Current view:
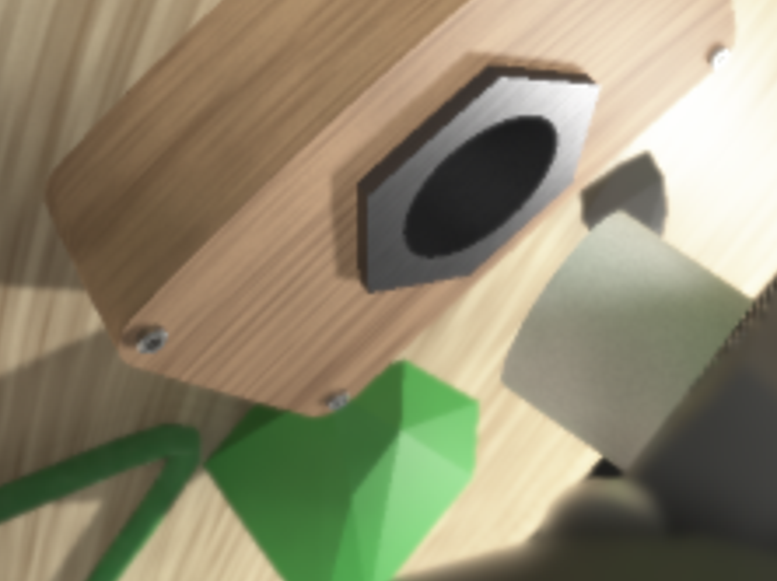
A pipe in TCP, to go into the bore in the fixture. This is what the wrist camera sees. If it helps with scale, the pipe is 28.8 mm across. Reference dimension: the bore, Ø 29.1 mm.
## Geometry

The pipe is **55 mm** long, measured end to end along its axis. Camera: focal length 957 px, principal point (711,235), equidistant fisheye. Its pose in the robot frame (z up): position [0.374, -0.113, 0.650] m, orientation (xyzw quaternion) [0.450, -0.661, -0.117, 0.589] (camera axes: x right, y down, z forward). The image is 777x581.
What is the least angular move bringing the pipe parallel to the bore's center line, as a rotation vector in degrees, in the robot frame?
[-14, 3, 0]
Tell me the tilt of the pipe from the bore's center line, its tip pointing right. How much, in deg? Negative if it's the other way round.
-13
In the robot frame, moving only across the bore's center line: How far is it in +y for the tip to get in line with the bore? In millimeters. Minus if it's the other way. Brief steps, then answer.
Move right ≈ 1.6 mm, along [0.24, -0.97, 0.00]
Move away from the camera ≈ 5.9 mm, along [-0.97, -0.24, 0.00]
y: 1.6 × -0.97 + 5.9 × -0.24 = -3.0 mm
=> -3.0
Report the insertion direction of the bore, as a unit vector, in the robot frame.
[0.00, 0.00, -1.00]
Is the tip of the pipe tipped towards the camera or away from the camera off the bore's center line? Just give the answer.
towards
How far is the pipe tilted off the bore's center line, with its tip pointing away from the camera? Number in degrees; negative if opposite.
-7
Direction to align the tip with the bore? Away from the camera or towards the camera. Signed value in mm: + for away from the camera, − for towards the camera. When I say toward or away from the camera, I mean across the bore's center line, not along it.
5.9
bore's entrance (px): (482,189)
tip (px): (565,300)
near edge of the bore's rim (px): (451,152)
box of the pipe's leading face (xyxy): [500, 212, 626, 386]
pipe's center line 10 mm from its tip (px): (625,342)
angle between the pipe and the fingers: 79 degrees
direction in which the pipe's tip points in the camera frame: [-0.83, -0.55, 0.13]
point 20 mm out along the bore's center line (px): (564,282)
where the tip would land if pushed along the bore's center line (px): (462,182)
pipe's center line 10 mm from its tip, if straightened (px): (612,353)
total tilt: 15 degrees
